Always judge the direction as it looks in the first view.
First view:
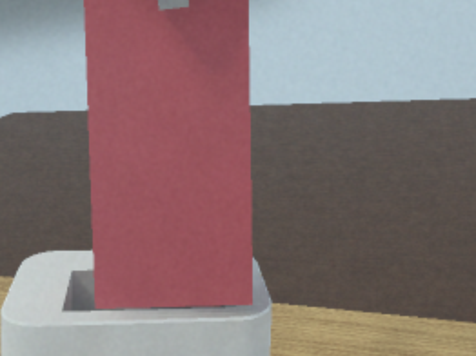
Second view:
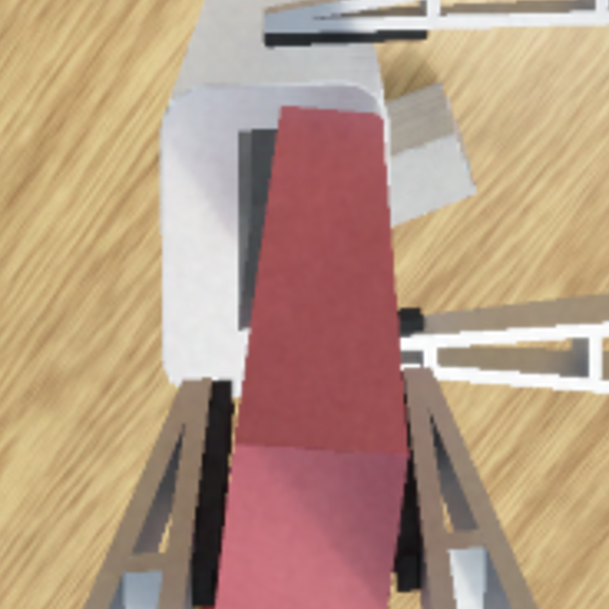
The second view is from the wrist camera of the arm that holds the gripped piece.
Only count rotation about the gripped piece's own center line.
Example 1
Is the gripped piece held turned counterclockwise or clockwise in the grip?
clockwise
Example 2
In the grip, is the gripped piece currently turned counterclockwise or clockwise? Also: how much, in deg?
clockwise, 6.2°
